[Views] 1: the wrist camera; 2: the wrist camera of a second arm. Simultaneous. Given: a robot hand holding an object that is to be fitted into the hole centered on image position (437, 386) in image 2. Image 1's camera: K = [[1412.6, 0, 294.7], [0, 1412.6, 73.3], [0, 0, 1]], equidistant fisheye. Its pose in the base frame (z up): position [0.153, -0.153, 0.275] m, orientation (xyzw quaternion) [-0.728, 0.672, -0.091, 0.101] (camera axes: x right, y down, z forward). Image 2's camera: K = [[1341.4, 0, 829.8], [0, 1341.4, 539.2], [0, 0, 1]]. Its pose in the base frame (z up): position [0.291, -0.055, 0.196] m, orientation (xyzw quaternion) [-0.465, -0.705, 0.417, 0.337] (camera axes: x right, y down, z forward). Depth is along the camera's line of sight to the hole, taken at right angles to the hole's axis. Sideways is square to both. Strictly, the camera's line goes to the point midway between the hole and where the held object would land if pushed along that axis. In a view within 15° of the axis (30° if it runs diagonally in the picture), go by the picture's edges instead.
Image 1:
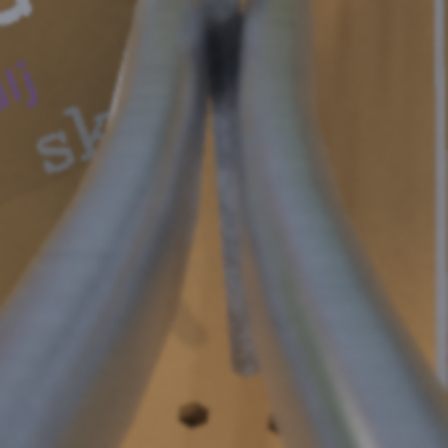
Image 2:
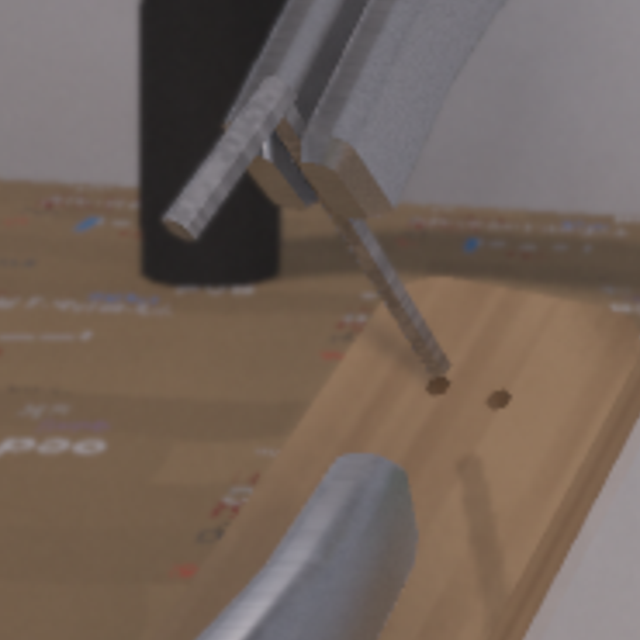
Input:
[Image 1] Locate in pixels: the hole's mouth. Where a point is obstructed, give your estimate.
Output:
(283, 422)
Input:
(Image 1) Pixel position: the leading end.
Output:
(246, 367)
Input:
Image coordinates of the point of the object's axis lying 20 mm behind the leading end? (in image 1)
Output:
(235, 203)
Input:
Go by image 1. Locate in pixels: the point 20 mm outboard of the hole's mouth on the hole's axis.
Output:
(291, 288)
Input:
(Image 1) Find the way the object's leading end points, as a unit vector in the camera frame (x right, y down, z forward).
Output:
[0.03, 0.82, 0.57]
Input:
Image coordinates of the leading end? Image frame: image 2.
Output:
(439, 368)
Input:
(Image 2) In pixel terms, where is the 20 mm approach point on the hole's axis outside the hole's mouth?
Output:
(373, 272)
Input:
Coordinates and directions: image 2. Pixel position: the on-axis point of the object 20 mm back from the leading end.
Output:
(374, 263)
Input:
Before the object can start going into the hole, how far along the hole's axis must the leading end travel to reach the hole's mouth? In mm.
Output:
6 mm
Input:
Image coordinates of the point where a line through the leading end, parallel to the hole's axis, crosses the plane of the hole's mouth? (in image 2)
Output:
(458, 401)
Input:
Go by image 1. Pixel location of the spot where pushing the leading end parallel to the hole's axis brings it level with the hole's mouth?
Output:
(245, 406)
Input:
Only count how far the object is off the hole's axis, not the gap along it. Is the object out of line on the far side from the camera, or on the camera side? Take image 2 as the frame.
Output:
On the camera side, 4 mm.
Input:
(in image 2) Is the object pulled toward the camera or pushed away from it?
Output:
pulled
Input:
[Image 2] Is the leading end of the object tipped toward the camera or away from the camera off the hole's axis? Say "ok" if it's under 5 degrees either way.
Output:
away
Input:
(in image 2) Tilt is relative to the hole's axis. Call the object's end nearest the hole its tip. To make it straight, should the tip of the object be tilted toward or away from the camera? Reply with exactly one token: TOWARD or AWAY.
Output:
TOWARD
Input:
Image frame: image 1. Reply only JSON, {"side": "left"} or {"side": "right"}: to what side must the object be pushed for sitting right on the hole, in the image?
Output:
{"side": "right"}
